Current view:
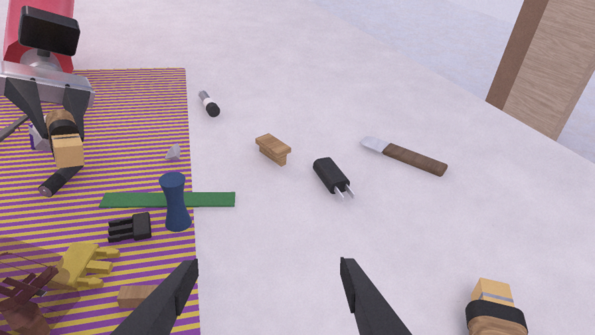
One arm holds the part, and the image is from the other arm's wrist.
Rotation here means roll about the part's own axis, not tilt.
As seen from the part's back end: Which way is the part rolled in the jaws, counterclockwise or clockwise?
Clockwise
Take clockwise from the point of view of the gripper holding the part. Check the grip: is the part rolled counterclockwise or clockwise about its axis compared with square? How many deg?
13.4 degrees clockwise
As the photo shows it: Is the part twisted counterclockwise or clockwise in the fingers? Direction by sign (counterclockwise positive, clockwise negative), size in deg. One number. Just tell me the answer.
+13.4
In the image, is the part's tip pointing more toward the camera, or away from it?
Toward
